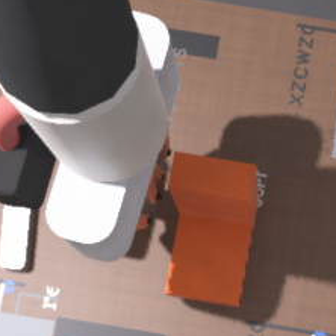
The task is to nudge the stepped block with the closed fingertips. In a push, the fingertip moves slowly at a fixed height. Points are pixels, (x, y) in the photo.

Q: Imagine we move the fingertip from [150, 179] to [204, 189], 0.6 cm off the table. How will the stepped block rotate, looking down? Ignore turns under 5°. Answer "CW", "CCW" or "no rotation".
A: CW
